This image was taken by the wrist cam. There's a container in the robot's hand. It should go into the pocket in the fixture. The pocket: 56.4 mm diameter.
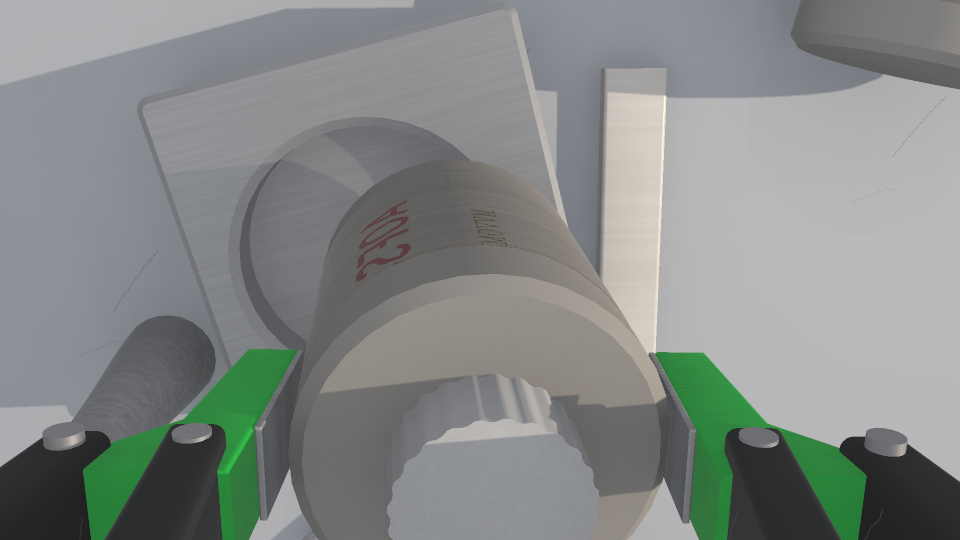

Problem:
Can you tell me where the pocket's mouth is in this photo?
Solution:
(370, 258)

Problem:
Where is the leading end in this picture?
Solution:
(451, 281)

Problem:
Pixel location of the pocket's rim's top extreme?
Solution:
(366, 126)

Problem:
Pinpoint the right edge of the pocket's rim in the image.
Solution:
(500, 256)

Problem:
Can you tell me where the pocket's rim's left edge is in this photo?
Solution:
(238, 260)

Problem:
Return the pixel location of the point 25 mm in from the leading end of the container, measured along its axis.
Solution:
(460, 329)

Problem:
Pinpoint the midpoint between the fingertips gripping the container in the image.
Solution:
(476, 390)

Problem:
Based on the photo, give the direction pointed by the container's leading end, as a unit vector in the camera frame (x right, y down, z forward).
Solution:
[-0.10, -0.34, 0.94]

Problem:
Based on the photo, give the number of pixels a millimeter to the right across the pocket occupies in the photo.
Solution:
4.7

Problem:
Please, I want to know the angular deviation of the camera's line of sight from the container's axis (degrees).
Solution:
21.0

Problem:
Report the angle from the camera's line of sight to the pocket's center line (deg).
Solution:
13.8

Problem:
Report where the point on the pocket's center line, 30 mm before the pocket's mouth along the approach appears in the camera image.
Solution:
(359, 296)

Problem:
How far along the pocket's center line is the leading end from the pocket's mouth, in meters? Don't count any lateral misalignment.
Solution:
Unclear from nearly end-on: about 0.0000 to 0.0200 m. A side view would settle it.

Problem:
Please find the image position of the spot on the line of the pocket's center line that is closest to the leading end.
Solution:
(368, 264)

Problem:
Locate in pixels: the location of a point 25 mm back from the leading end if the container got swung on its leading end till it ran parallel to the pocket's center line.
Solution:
(454, 316)

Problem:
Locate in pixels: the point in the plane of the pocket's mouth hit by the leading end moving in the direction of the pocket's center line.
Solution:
(450, 275)

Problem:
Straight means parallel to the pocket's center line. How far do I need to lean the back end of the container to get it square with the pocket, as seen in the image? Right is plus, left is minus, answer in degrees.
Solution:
-2.2°

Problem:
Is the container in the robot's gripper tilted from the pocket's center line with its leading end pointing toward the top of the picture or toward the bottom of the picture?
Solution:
Up

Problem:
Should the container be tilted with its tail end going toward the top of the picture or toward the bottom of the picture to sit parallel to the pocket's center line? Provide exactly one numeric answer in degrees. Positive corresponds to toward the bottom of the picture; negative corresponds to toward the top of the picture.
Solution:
-5.9

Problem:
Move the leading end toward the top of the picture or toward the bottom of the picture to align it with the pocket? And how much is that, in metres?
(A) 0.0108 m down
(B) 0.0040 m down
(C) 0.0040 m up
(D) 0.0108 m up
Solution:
C

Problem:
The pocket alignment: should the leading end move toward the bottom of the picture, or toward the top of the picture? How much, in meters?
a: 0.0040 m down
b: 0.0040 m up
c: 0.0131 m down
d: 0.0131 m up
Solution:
b
